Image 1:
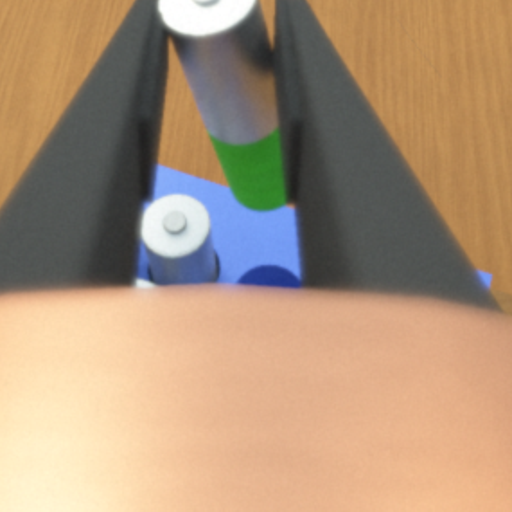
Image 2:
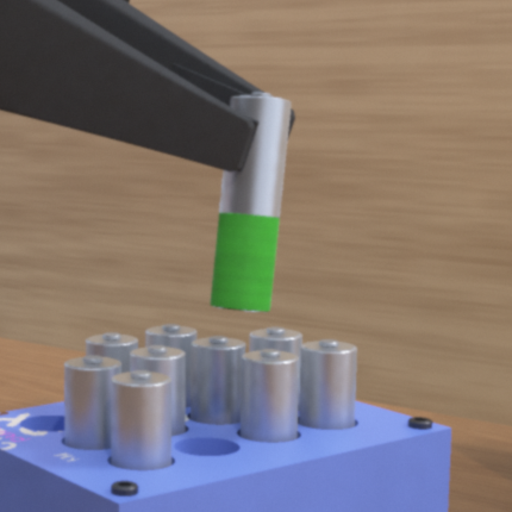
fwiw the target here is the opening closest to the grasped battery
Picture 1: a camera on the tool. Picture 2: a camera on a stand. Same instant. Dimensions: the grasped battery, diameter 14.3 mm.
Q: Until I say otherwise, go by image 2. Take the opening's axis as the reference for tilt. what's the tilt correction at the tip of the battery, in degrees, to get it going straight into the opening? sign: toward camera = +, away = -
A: -8°

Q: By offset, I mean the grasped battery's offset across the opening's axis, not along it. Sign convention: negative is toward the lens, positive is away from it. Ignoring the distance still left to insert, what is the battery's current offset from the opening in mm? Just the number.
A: -4.0

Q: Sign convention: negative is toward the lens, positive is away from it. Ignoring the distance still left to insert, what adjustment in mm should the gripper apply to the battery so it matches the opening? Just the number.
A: 4.0

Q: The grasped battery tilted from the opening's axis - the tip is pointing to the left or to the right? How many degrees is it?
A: Left, 5°

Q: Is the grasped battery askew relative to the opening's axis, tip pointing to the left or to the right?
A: Left

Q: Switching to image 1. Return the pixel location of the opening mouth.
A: (269, 299)

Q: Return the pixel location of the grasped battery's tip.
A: (266, 179)

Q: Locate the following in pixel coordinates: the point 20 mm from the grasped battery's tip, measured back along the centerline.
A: (246, 117)

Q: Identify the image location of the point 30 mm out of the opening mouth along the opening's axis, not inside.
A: (268, 233)

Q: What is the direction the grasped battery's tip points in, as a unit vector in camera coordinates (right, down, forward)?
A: [0.21, 0.62, 0.76]

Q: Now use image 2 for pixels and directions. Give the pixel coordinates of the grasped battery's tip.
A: (239, 309)

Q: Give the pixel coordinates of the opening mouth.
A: (206, 446)

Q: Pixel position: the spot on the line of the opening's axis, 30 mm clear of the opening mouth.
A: (208, 327)

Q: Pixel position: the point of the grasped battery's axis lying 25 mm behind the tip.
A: (250, 204)

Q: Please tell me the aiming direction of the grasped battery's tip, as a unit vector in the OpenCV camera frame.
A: [-0.09, 0.99, 0.06]

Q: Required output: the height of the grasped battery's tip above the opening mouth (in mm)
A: 35.4 mm

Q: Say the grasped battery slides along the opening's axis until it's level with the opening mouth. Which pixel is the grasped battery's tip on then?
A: (237, 452)

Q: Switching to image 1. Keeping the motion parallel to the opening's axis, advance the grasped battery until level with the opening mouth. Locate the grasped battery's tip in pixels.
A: (268, 263)
